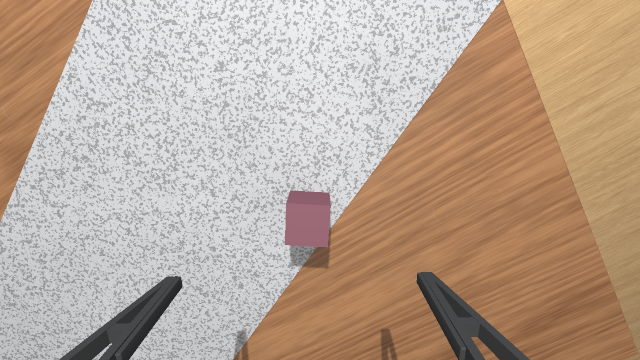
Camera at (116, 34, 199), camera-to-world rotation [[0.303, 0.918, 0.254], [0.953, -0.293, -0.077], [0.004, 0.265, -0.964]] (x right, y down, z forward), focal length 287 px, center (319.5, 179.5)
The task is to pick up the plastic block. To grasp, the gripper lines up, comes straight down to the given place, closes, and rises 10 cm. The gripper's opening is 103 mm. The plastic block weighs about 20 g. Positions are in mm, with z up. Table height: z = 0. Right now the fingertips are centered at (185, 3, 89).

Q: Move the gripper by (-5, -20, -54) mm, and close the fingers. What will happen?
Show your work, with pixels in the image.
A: Open fingertips: (188, 231) and (354, 228)
Their height above the table: 35 mm
Way in: clear.
Between the pads: nothing. They close 8 mm short of it.
Answer: The fingers miss it, and close on air.

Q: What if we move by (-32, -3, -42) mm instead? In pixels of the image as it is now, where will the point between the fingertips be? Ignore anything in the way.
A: (280, 186)
